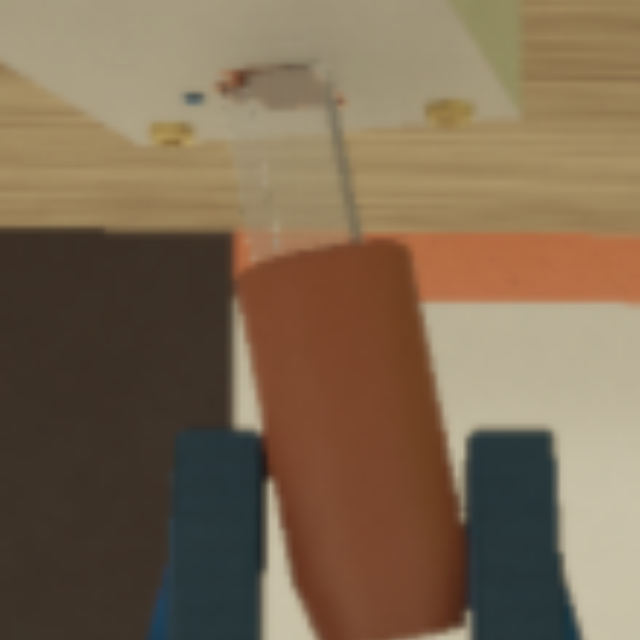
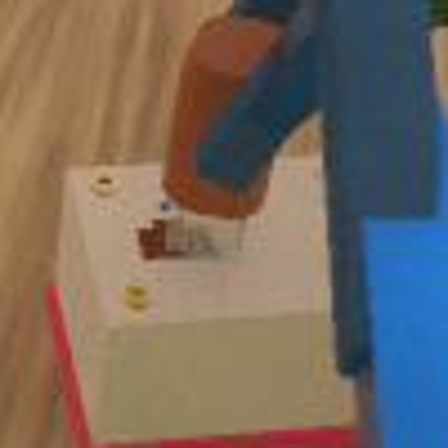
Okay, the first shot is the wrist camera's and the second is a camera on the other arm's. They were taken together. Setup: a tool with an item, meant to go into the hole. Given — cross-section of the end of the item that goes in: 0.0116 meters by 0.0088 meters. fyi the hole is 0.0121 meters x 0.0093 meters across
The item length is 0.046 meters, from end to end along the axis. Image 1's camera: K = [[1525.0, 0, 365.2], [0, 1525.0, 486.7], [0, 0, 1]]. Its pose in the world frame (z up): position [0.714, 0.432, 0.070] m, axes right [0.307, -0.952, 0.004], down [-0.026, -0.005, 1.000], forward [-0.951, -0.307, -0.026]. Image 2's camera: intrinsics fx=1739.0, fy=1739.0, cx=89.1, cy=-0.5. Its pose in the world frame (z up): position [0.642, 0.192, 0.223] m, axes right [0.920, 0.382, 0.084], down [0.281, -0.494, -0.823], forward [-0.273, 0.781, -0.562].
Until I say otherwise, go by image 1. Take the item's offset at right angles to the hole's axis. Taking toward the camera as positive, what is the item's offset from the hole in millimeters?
4.3 mm
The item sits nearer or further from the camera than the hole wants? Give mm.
Nearer, 4.3 mm.
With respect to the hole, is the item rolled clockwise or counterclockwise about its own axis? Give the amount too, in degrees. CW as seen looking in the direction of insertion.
18.1 degrees clockwise
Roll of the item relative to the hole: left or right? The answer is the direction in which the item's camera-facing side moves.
Right
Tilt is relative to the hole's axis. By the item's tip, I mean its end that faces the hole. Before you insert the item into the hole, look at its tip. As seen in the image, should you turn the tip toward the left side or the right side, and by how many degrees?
The right side, 10.5 degrees
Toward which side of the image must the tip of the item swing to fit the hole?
Right
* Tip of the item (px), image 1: [287, 88]
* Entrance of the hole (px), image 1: [287, 88]
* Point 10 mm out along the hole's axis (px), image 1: [287, 205]
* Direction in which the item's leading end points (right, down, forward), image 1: [-0.19, -0.98, 0.04]
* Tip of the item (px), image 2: [202, 240]
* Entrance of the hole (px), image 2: [175, 242]
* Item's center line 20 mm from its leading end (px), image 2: [218, 162]
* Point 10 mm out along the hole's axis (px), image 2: [182, 195]
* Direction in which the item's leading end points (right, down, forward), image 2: [-0.08, 0.70, 0.70]
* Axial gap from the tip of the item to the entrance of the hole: 1.2 mm
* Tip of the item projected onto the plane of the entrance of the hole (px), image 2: [201, 246]
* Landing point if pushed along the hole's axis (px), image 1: [287, 73]
